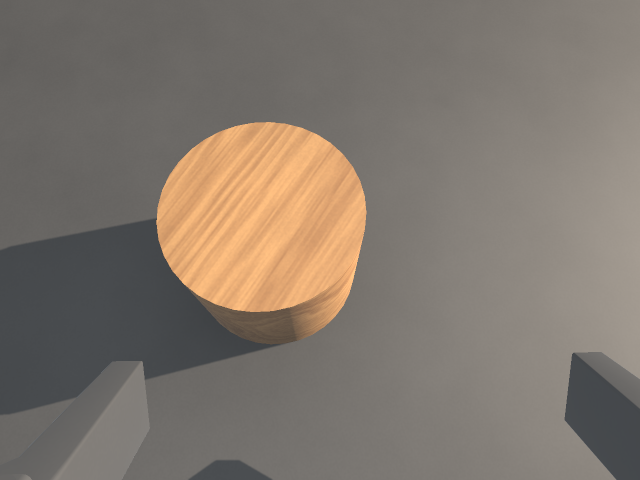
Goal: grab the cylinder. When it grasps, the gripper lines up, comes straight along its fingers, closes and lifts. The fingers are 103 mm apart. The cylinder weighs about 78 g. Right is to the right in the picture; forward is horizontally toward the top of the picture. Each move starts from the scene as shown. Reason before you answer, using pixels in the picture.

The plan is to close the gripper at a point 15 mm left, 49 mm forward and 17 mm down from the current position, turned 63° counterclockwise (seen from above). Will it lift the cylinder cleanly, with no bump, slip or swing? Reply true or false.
Open fingertips: [218, 384] and [368, 110]
Their height above the table: 31 mm
Way in: clear.
The fingers overlap it by 26 mm from their tips.
Width at the pads: 57 mm
Once gripped, the pads press on it head-on.
Weight: about 78 g
Center of mass: [270, 241]
The pads can hold that.
Answer: true

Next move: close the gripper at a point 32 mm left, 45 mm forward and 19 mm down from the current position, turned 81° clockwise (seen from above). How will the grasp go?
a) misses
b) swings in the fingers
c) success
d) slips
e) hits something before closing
Open fingertips: [232, 113] and [271, 417]
Their height above the table: 29 mm
Way in: clear.
The fingers overlap it by 29 mm from their tips.
Width at the pads: 57 mm
Once gripped, the pads press on it head-on.
Weight: about 78 g
Center of mass: [270, 241]
The pads can hold that.
Answer: c

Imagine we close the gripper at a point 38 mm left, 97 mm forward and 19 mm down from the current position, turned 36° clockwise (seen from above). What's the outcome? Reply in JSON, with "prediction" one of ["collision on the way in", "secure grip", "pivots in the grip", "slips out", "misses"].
Open fingertips: [132, 45] and [359, 184]
Their height above the table: 29 mm
Way in: a finger hits the cylinder at [337, 227].
Answer: {"prediction": "collision on the way in"}

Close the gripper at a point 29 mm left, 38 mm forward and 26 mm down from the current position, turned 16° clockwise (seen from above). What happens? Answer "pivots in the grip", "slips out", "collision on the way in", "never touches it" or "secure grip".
Open fingertips: [110, 237] and [415, 316]
Their height above the table: 22 mm
Way in: clear.
The fingers overlap it by 32 mm from their tips.
Width at the pads: 57 mm
Once gripped, the pads press on it about 10° from head-on.
Weight: about 78 g
Center of mass: [270, 241]
The pads can hold that.
Answer: secure grip

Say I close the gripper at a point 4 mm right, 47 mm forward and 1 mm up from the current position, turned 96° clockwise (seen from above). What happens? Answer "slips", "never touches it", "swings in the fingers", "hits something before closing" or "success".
Open fingertips: [357, 410] and [376, 68]
Their height above the table: 49 mm
Way in: clear.
The fingers overlap it by 7 mm from their tips.
They meet a corner or a slope.
That's too steep for friction to hold.
Answer: slips

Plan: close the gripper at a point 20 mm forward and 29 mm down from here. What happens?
Open fingertips: [184, 335] and [510, 329]
Their height above the table: 19 mm
Way in: clear.
The fingers overlap it by 13 mm from their tips.
They only catch its edge, so the first finger pushes it aside.
Answer: A finger catches its edge, and pushes it aside.

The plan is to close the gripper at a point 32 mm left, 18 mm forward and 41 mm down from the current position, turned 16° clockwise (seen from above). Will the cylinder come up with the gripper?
Open fingertips: [111, 306] and [402, 386]
Their height above the table: 6 mm
Way in: clear.
The fingers overlap it by 10 mm from their tips.
They meet a corner or a slope.
That's too steep for friction to hold.
Answer: No.

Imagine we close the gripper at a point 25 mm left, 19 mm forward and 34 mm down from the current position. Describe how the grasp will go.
Open fingertips: [111, 340] and [428, 335]
Their height above the table: 13 mm
Way in: clear.
The fingers overlap it by 13 mm from their tips.
They only catch its edge, so the first finger pushes it aside.
Answer: A finger catches its edge, and pushes it aside.
